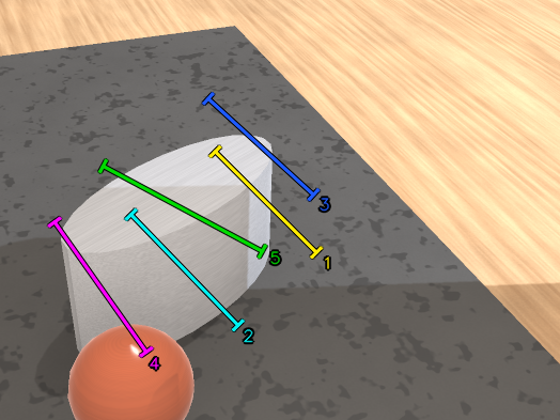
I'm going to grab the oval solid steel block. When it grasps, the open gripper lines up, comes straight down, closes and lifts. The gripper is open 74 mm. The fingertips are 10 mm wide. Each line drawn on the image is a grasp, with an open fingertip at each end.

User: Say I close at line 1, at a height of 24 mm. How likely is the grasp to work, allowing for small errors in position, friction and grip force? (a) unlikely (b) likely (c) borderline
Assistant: a
